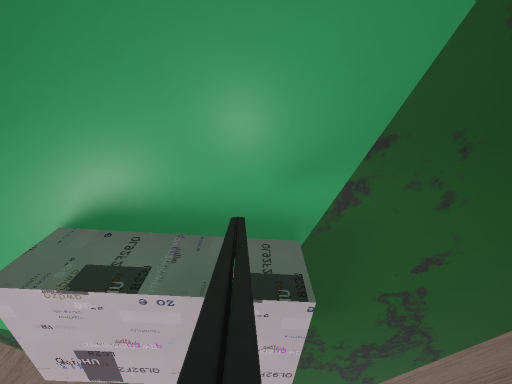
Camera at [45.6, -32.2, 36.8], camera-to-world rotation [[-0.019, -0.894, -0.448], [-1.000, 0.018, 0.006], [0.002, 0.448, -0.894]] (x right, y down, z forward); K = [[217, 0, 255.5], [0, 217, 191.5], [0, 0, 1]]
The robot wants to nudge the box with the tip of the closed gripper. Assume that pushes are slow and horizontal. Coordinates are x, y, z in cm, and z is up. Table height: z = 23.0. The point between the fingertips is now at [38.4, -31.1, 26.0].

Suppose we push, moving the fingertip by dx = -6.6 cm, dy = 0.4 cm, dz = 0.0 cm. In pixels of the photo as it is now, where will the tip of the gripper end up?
[237, 295]

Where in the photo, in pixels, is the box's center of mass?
[175, 308]

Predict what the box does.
It slides, and turns clockwise by about 20° (seen from above).

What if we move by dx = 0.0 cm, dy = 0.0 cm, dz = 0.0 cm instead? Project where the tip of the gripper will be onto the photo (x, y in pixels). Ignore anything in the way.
[238, 220]

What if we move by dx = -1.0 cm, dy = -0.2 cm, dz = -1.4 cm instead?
[243, 221]

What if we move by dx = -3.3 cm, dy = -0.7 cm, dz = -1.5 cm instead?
[251, 246]
